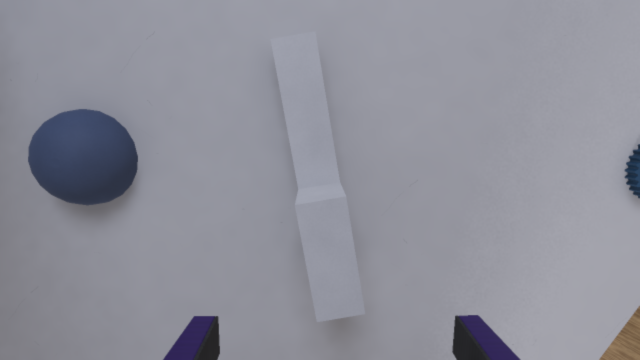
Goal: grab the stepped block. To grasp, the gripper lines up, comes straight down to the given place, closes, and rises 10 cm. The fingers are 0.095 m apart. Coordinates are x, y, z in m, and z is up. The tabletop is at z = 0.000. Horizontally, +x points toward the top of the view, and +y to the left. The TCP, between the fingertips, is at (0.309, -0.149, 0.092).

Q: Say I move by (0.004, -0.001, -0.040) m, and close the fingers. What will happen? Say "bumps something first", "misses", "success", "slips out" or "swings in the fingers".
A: success
